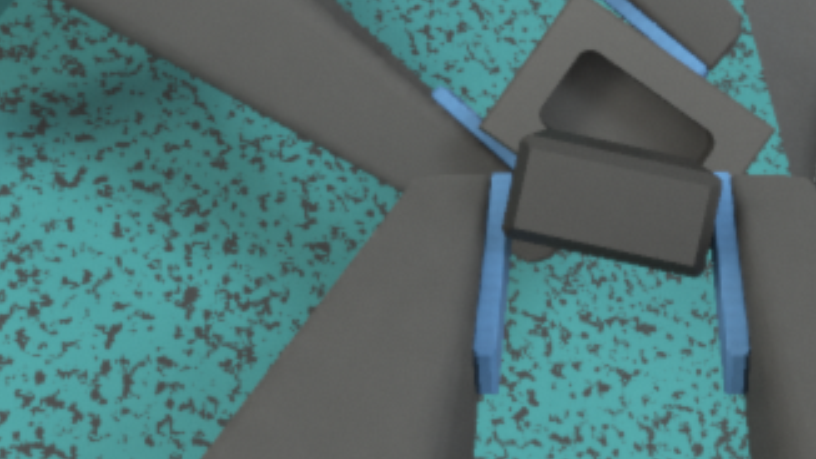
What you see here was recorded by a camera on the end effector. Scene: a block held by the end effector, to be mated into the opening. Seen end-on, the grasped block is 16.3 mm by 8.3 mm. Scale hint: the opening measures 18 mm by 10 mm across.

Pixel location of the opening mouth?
(627, 128)
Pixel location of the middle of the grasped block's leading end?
(611, 182)
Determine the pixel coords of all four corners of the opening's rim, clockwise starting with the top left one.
(586, 43), (720, 139), (667, 213), (533, 118)
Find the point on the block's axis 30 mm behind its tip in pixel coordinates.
(612, 201)
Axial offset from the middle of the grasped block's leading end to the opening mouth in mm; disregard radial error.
Unclear when looking along the axis: about 0 to 16 mm. A look from the side would help.
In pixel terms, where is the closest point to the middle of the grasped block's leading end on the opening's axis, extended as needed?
(630, 131)
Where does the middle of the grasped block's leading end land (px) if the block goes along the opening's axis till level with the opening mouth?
(609, 176)
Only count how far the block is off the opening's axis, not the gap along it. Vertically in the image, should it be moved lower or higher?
Higher
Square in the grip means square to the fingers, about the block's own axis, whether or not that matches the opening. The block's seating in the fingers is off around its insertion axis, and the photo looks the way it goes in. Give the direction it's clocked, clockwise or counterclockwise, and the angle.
clockwise, 12°
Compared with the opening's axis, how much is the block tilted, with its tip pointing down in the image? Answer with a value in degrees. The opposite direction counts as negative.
1
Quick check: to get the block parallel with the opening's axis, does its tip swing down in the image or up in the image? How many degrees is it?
Up, 1 deg
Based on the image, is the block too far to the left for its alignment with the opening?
Yes
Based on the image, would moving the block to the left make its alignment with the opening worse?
Yes
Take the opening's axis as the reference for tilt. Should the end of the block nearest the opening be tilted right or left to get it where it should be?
left
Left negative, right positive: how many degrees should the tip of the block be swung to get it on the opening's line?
-2°
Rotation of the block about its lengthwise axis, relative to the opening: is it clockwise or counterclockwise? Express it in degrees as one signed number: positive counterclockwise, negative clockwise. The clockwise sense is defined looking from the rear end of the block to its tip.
23
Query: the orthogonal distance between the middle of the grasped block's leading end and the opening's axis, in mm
6 mm
